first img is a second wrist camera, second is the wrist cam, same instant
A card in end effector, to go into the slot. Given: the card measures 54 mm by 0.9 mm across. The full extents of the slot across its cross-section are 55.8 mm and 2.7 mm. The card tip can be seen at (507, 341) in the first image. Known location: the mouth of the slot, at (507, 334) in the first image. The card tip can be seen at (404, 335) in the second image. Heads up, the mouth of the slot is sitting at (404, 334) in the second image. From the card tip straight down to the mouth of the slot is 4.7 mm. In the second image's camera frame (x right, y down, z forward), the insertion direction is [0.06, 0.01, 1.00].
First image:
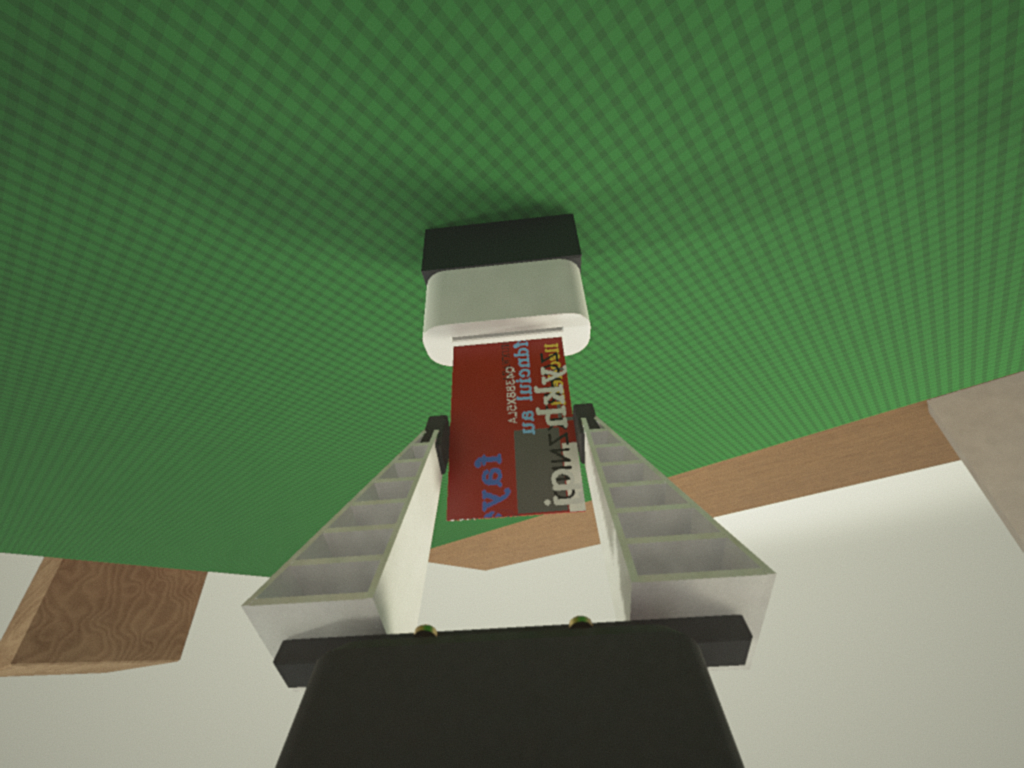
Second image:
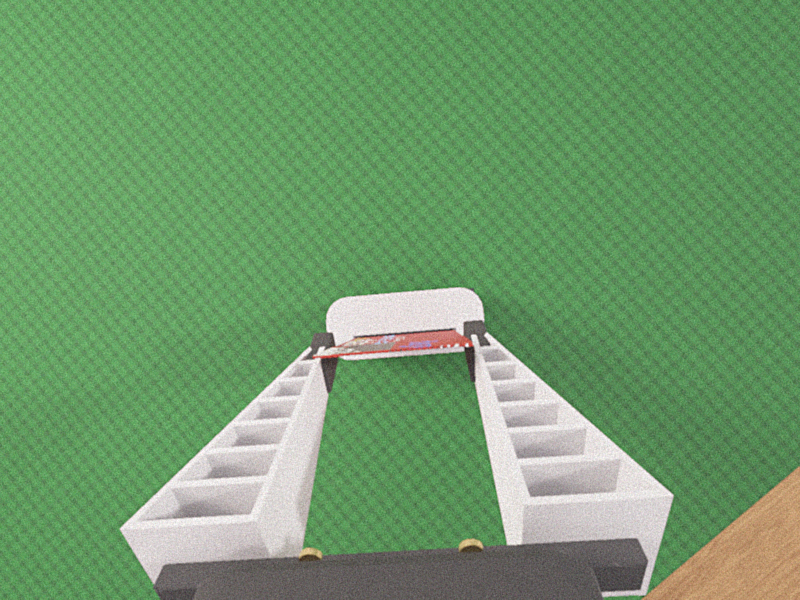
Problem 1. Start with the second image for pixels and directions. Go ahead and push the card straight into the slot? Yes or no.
Yes. It's lined up and straight, so push it straight in.
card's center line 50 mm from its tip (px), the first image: (511, 432)
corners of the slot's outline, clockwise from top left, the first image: (451, 338), (562, 327), (562, 330), (452, 341)
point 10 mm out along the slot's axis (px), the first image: (507, 350)
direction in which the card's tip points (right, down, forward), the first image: [-0.04, -0.84, 0.55]
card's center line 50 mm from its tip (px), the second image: (398, 342)
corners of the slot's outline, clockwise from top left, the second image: (352, 336), (456, 327), (456, 332), (353, 341)
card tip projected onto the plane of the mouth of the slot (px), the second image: (404, 334)
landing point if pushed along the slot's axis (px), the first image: (507, 334)
